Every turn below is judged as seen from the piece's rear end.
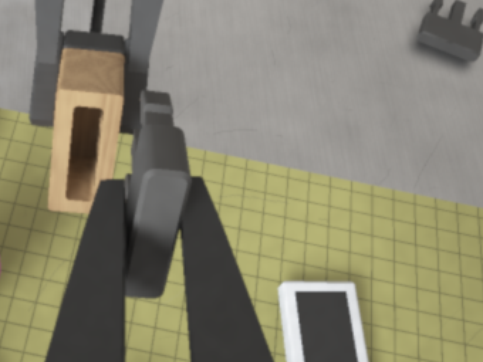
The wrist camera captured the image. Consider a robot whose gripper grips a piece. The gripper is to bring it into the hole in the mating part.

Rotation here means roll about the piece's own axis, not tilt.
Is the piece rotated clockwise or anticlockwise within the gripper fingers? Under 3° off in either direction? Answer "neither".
Clockwise
